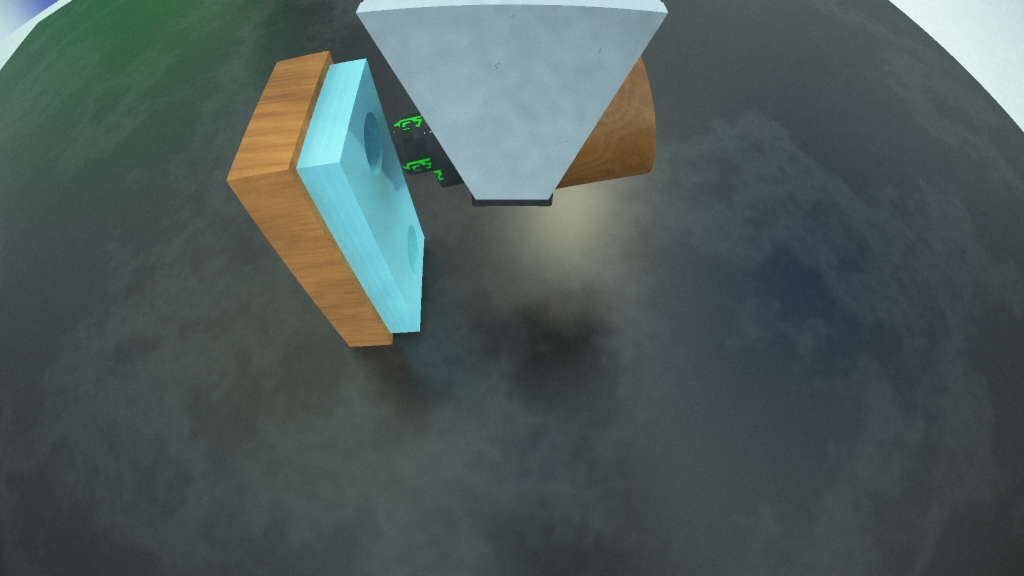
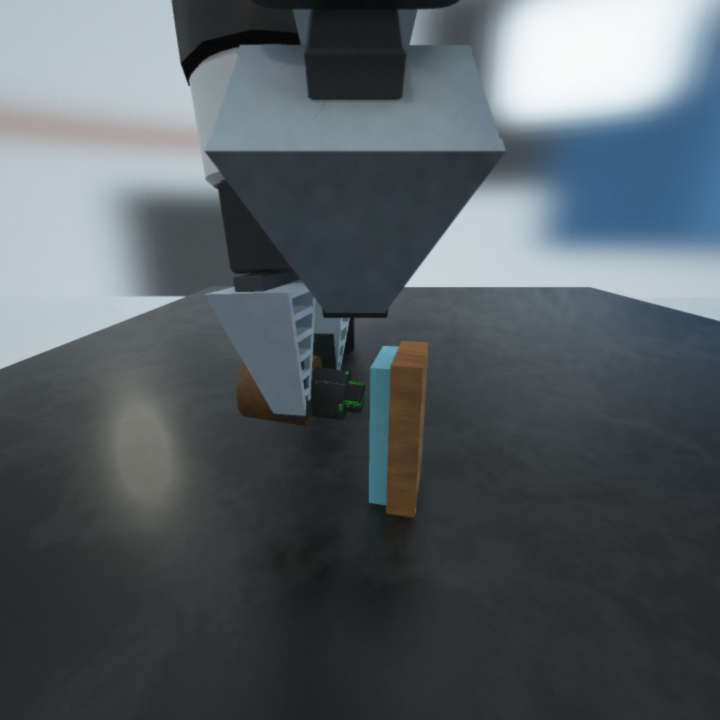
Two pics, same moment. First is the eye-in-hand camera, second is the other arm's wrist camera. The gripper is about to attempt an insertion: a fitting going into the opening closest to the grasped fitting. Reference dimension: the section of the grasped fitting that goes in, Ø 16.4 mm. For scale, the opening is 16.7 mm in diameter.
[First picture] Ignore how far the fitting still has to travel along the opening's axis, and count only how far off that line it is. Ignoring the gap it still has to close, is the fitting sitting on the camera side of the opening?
No

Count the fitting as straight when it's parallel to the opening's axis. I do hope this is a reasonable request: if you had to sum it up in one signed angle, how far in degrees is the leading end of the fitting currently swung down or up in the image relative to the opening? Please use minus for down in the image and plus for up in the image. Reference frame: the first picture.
-6°

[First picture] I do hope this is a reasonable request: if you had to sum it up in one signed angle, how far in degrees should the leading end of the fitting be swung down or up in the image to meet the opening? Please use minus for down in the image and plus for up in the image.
+6°

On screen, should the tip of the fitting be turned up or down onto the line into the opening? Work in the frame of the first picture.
up

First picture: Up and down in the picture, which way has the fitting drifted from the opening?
Down

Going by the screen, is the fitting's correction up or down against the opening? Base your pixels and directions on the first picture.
The correction is up on the screen.
